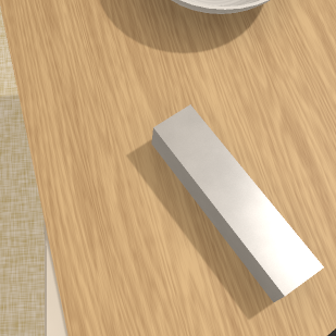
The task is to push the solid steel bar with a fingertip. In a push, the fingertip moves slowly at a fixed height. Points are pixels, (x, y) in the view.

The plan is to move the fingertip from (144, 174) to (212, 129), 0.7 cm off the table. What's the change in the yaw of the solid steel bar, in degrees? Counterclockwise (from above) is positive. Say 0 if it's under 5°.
-32

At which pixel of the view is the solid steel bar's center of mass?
(230, 200)

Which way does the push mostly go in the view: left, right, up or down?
right
